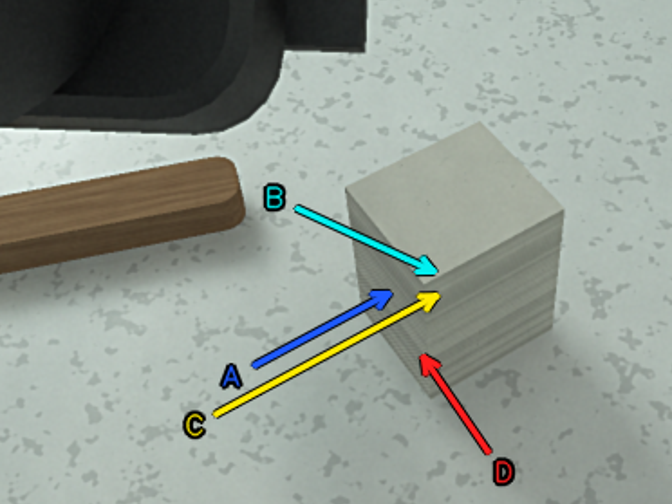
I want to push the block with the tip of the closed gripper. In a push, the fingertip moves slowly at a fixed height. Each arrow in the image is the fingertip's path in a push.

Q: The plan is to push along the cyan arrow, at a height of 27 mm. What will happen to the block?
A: It slides, and turns counterclockwise by about 35° (seen from above).
